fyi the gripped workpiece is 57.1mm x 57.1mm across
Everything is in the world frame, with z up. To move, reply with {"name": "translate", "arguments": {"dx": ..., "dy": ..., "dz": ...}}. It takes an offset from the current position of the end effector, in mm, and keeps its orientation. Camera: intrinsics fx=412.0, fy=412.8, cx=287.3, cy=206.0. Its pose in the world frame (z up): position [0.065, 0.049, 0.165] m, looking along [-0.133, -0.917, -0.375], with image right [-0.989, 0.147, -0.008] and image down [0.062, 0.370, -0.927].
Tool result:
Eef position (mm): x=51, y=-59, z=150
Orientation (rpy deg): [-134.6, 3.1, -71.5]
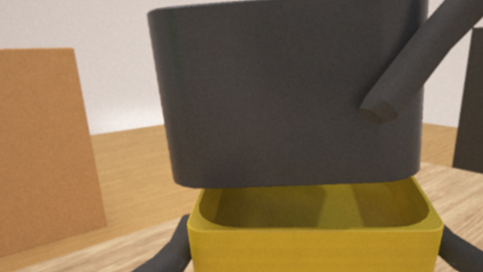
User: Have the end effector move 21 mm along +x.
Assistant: {"name": "translate", "arguments": {"dx": 21, "dy": 0, "dz": 0}}
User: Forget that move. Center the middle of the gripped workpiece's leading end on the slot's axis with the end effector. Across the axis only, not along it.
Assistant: {"name": "translate", "arguments": {"dx": -4, "dy": -3, "dz": 0}}
